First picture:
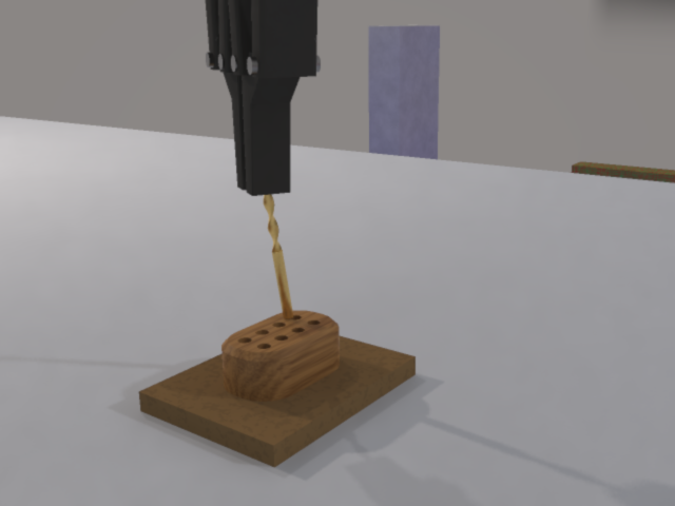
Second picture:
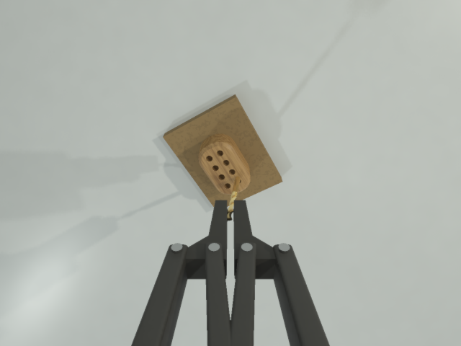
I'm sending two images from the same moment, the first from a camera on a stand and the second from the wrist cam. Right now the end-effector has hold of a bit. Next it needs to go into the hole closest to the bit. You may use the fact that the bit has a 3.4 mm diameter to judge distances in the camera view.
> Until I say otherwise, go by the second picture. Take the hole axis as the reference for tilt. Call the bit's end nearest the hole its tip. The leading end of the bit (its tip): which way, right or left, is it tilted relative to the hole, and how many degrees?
Right, 5°
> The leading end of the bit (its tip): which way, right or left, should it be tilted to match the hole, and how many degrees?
Left, 5°
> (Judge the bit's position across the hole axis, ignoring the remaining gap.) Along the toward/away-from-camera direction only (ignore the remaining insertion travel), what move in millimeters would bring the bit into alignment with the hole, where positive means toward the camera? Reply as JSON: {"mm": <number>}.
{"mm": -2.3}
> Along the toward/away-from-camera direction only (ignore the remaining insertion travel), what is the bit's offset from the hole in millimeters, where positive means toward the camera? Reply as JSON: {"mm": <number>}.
{"mm": 2.3}
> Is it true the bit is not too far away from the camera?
Yes
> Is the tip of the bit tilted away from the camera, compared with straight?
Yes
